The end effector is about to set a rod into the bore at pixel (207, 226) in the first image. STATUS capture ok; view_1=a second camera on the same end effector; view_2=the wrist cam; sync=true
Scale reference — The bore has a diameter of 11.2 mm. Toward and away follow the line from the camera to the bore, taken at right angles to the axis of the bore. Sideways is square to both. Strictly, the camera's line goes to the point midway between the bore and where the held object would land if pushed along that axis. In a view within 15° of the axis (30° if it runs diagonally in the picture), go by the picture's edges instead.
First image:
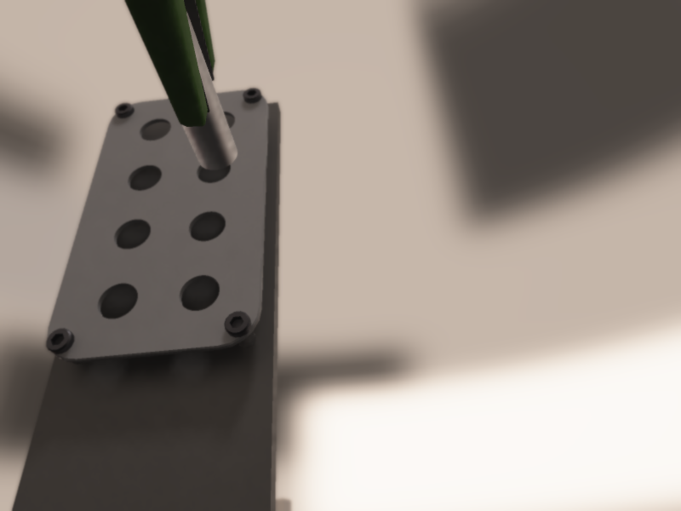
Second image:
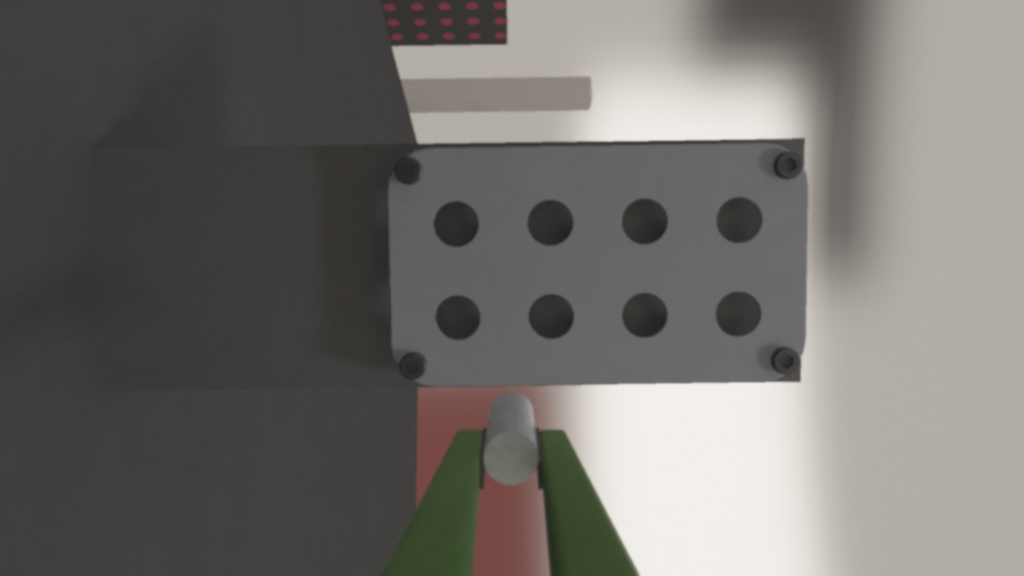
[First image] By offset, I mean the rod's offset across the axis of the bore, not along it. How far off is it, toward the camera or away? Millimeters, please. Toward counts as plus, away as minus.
+15.2 mm
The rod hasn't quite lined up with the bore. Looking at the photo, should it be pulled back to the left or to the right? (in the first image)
It should be pulled back to the left.
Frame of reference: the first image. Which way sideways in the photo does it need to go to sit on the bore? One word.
left
